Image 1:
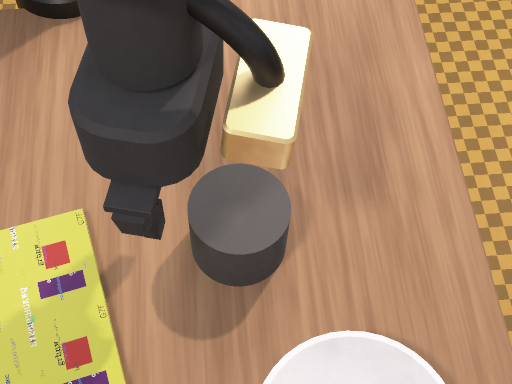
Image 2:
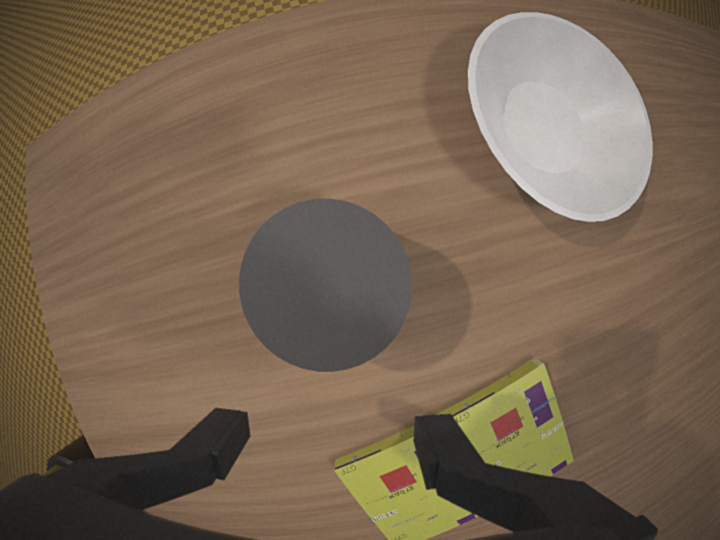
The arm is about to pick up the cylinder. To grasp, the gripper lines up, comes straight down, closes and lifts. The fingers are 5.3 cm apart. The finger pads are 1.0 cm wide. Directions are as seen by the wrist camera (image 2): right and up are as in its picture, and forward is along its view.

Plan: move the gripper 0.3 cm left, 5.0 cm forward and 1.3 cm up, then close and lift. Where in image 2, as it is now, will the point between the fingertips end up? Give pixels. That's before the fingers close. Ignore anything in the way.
(331, 352)

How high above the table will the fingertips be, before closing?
2.4 cm

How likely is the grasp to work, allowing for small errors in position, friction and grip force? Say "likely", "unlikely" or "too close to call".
unlikely

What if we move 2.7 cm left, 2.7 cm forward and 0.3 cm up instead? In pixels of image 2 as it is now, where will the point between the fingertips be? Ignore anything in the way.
(269, 388)

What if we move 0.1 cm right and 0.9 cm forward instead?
(333, 417)

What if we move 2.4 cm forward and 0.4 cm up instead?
(334, 392)

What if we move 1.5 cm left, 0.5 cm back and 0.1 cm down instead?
(281, 435)
